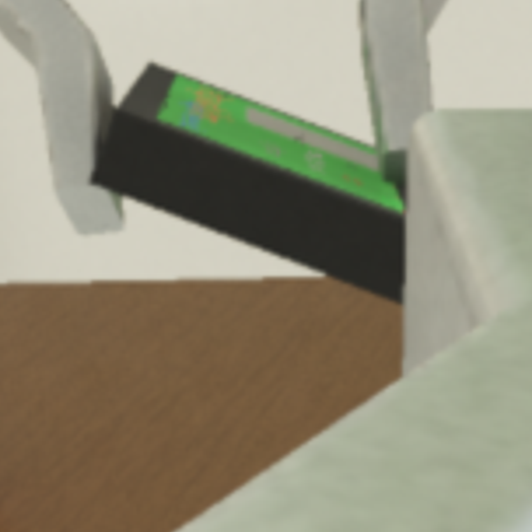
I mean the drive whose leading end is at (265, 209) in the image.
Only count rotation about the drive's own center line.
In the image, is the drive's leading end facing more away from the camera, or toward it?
Toward
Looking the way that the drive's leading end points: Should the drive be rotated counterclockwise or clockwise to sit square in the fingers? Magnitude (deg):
Clockwise, 28°
